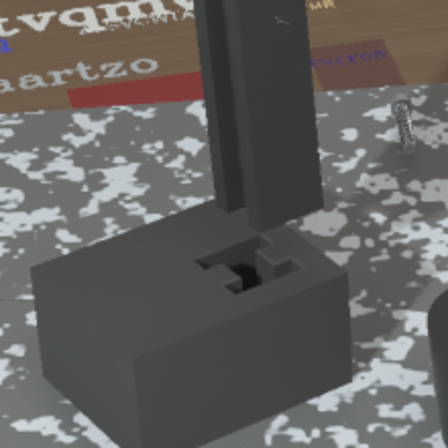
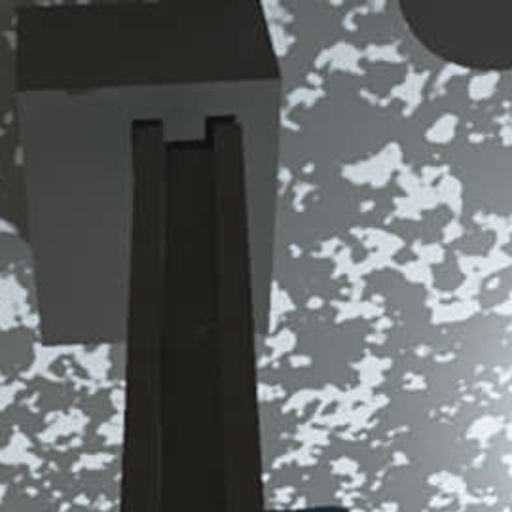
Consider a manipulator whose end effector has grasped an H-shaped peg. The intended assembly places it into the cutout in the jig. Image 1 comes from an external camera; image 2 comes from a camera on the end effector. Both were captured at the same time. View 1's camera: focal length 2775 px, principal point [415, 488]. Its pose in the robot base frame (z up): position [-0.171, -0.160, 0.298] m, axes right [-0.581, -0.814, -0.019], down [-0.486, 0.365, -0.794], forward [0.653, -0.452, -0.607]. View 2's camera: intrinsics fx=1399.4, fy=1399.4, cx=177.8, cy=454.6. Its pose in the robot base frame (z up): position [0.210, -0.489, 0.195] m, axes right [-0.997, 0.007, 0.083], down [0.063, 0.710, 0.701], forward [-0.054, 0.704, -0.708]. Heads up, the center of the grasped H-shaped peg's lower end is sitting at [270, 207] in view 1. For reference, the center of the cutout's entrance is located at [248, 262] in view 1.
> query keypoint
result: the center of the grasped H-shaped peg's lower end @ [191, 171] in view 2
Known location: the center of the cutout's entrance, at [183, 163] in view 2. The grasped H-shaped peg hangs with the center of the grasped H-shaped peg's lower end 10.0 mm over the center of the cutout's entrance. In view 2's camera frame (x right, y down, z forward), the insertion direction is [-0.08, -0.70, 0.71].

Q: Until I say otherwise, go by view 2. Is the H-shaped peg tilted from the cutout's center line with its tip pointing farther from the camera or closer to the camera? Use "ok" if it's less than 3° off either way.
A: ok
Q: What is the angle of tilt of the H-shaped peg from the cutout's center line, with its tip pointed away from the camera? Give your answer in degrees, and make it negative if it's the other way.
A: 1
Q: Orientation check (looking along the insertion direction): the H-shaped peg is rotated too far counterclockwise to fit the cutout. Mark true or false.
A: True
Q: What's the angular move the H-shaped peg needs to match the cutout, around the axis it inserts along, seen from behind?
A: 3 degrees clockwise
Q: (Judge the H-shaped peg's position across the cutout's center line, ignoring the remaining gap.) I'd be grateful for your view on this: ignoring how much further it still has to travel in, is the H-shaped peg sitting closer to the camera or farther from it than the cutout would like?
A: closer
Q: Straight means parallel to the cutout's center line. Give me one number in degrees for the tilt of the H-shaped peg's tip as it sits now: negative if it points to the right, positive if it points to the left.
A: -5°
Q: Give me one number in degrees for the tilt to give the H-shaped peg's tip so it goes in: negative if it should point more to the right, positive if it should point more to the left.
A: +5°
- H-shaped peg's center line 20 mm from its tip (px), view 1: [259, 106]
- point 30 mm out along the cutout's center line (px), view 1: [238, 118]
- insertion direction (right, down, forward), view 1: [0.02, 0.79, 0.61]
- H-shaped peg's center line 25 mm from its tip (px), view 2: [192, 284]
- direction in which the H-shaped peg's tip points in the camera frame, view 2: [0.00, -0.70, 0.72]
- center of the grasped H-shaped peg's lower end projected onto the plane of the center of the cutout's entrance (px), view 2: [184, 131]
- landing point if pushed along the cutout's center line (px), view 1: [272, 253]
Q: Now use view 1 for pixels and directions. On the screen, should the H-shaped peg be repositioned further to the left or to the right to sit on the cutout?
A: It should be repositioned further to the left.
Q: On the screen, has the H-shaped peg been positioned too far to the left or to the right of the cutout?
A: It has been positioned too far to the right.
